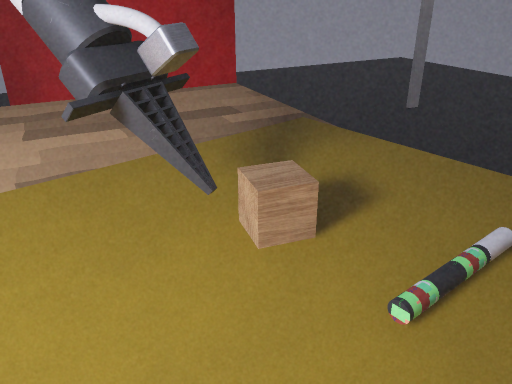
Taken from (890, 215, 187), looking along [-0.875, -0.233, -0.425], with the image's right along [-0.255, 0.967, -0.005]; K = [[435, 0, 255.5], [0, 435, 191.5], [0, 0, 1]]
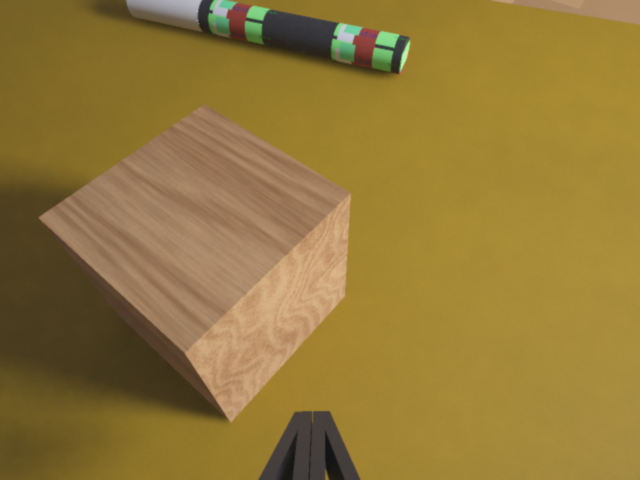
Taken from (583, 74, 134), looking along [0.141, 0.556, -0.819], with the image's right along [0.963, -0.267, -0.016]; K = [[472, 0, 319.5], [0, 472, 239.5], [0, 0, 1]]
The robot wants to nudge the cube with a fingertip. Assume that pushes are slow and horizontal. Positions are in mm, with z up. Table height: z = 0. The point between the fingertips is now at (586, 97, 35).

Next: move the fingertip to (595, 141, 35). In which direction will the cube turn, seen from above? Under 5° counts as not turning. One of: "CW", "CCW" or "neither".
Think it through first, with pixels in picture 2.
The push goes from (312, 426) to (302, 244).
In picture 2, it goes mostly up.
The center of mass is at (217, 263). Projected to the push's height, it's at (209, 242).
The push's line passes right of the center of mass.
Pushing up, right of the center of mass, turns it counterclockwise.
Answer: CCW
